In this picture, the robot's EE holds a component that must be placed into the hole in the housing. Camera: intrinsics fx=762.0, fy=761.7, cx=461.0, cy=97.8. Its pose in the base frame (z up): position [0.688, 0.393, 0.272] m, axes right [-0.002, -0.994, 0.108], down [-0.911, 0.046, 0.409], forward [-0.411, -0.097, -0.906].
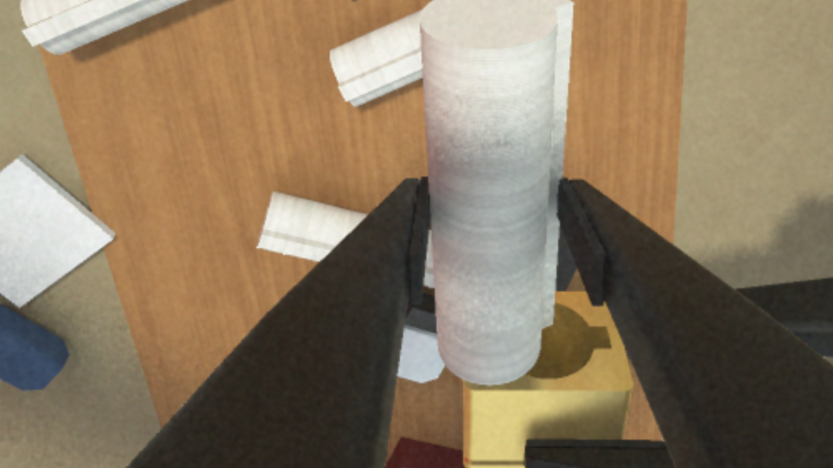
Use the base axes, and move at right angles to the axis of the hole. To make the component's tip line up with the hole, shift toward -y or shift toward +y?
-y
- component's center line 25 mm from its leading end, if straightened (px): (492, 255)
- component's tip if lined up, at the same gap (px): (545, 316)
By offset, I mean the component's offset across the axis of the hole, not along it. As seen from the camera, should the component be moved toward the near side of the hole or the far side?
far
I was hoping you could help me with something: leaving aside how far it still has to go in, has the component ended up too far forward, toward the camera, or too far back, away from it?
forward
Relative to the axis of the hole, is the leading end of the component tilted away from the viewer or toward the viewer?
away
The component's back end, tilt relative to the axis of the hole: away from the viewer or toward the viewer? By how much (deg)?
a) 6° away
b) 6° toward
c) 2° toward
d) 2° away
c
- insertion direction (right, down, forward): [-0.01, 0.86, 0.51]
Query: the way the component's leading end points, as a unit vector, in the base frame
[-0.99, -0.03, -0.14]
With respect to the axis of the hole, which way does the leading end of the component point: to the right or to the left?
right
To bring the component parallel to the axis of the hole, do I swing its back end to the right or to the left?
right
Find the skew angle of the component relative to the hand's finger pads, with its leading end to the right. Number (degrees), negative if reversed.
2
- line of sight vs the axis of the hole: 42°
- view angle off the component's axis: 40°
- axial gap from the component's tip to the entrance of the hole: 6.8 mm
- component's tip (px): (489, 341)
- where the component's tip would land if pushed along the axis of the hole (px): (488, 362)
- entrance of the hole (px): (543, 337)
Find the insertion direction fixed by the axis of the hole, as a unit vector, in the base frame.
[-0.99, 0.00, -0.11]
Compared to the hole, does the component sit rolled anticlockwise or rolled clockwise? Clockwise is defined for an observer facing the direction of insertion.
anticlockwise
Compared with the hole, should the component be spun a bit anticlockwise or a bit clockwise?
clockwise
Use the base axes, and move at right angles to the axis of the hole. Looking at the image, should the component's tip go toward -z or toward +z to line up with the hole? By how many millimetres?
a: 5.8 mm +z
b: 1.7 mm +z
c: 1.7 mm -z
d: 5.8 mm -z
d
